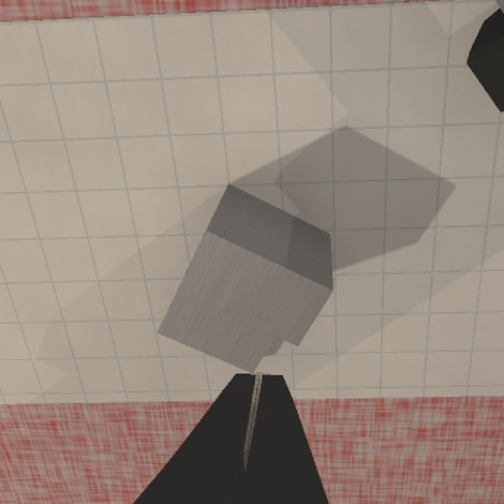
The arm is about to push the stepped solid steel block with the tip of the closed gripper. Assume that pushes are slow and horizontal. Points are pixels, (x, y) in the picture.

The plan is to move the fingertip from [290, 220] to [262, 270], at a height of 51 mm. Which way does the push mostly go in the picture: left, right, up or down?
down

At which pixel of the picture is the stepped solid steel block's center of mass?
[250, 275]

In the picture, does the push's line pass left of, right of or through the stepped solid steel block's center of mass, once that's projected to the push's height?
Through it

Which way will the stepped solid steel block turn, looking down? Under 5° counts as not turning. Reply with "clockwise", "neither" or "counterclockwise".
neither
